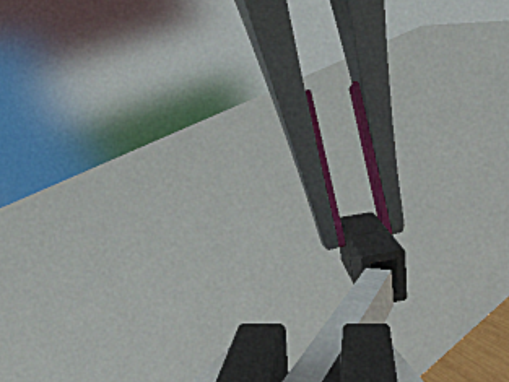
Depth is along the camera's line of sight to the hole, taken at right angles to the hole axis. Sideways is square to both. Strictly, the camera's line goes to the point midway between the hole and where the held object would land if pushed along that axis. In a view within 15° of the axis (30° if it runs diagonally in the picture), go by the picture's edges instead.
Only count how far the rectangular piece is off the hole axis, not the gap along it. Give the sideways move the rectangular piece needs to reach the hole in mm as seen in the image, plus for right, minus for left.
+1.8 mm
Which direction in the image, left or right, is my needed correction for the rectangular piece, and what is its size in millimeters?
Right, 1.8 mm
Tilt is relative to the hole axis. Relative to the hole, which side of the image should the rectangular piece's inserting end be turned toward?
Left
